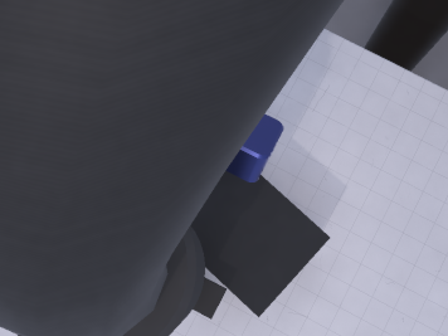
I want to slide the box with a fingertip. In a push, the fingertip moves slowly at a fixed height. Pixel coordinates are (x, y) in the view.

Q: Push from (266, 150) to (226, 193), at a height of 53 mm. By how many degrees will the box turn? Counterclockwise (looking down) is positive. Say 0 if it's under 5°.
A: 24
